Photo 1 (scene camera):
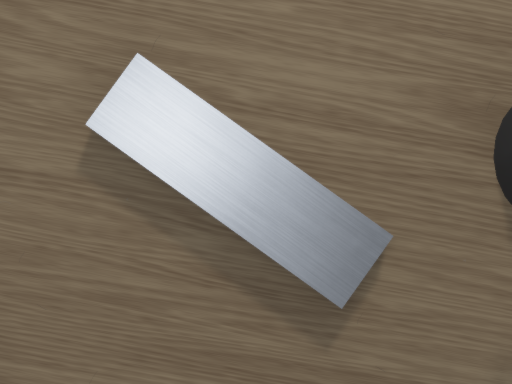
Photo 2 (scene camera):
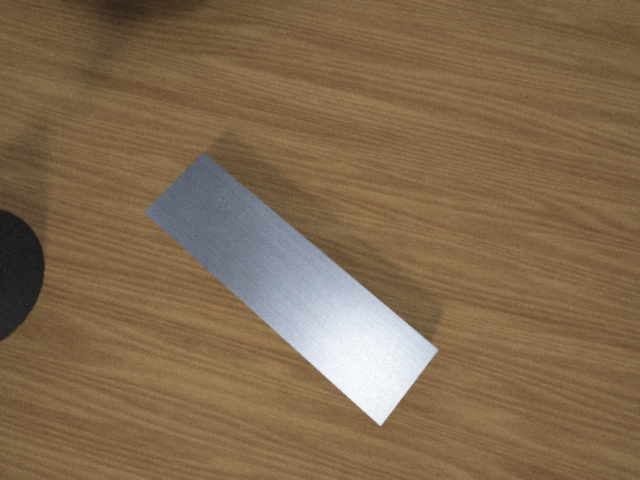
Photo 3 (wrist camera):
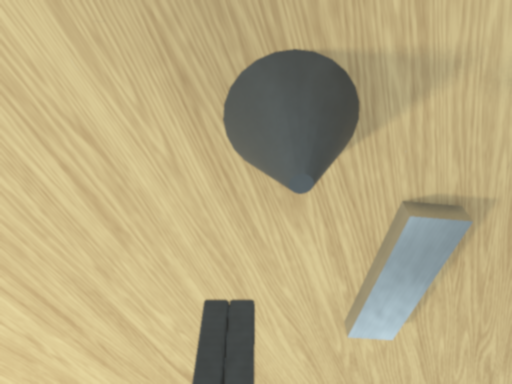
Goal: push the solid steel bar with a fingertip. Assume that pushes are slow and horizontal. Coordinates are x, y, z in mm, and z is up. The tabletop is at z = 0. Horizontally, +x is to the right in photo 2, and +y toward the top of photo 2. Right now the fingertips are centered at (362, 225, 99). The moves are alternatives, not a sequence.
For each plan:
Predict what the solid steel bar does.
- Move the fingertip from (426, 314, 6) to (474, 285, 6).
It slides along with almost no turn.
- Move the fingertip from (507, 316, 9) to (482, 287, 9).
It slides, and turns counterclockwise by about 20° (seen from above).
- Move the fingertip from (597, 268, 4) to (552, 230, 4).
It slides, and turns clockwise by about 15° (seen from above).
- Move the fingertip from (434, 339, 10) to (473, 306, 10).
It slides along with almost no turn.
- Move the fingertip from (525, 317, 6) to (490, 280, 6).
It slides, and turns counterclockwise by about 20° (seen from above).
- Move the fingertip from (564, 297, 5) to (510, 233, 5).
It slides, and turns clockwise by about 35° (seen from above).
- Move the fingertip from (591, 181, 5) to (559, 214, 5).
It slides along with almost no turn.
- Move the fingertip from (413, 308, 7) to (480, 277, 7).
It slides along with almost no turn.
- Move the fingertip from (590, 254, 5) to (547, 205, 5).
It slides, and turns clockwise by about 30° (seen from above).
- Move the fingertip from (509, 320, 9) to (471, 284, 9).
It slides, and turns counterclockwise by about 25° (seen from above).
